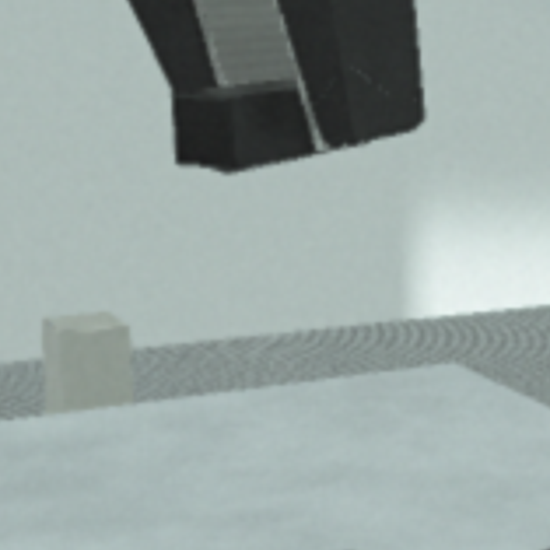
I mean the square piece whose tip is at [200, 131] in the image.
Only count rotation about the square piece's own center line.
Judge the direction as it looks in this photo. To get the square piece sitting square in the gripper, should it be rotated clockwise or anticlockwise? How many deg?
Anticlockwise, 16°
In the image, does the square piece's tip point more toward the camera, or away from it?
Toward
